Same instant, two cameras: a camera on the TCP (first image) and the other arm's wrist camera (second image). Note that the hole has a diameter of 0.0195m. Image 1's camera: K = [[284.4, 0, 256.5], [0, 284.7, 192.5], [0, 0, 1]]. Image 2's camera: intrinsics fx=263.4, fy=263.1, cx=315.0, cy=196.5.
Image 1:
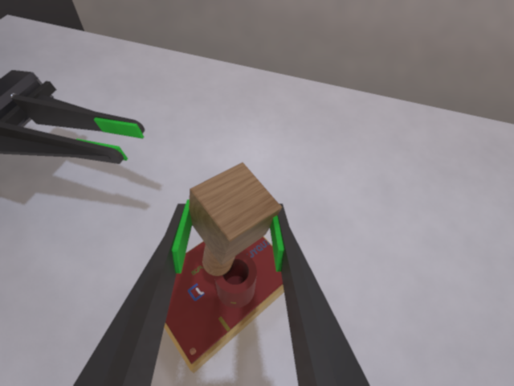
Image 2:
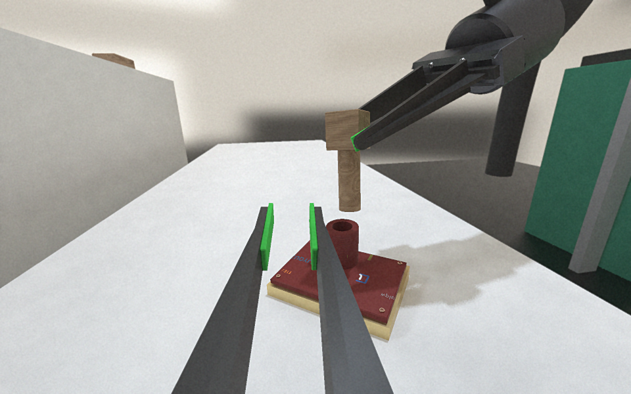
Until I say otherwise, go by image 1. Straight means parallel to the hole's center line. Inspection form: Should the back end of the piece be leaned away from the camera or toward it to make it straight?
The back end should be leaned 6° away from the camera.
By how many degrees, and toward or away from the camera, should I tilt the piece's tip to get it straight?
6 degrees, toward the camera.
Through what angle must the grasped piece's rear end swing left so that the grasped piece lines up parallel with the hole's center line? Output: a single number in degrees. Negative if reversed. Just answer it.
9
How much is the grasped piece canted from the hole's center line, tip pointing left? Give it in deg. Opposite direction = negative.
9
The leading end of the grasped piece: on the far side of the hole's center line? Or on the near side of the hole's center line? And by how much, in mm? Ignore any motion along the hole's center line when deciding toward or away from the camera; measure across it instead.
0.2 mm to the near side
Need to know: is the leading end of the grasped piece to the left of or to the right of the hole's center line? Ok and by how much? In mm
11.9 mm left
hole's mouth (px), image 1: x=235, y=271
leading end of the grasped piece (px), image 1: x=217, y=261
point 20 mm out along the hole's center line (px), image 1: x=235, y=260
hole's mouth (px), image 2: x=342, y=226
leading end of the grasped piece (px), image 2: x=349, y=209
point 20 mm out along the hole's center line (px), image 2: x=341, y=206
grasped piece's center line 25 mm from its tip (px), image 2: x=349, y=181
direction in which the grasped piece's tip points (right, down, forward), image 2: [0.04, 0.98, 0.20]
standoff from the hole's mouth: 21.9 mm
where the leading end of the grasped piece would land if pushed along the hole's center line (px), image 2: x=349, y=231
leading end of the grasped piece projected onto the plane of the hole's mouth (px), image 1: x=219, y=273
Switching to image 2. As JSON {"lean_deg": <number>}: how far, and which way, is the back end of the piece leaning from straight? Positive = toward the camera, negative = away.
{"lean_deg": -11}
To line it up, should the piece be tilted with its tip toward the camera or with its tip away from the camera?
Tilt it 11° with its tip away from the camera.
